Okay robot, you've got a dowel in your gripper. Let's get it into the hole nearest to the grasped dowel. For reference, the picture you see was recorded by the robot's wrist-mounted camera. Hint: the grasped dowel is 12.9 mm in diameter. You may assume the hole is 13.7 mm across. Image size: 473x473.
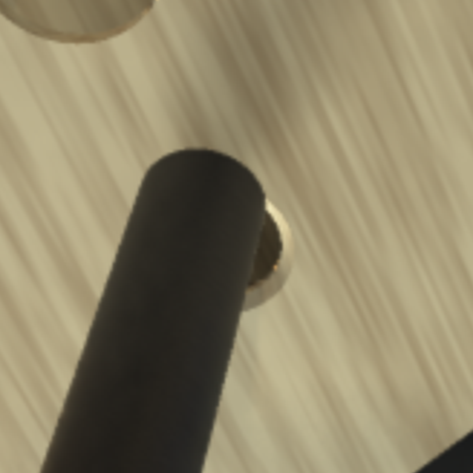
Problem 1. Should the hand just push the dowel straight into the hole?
No. Swing the dowel's rear end 5° towards the camera, pivoting on its tip. Shift the dowel 3 mm right and 8 mm away from the camera. Then guide it straight in.
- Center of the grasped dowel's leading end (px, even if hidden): [205, 191]
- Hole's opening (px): [216, 248]
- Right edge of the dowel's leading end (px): [249, 203]
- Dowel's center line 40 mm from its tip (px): [126, 459]
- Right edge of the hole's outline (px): [279, 265]
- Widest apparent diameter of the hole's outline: 131 px
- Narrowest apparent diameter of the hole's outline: 109 px
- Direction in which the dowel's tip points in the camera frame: [0.05, -0.54, 0.84]
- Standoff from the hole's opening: 2 mm
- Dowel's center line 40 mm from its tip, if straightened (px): [137, 432]
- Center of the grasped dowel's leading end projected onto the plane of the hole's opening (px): [209, 180]
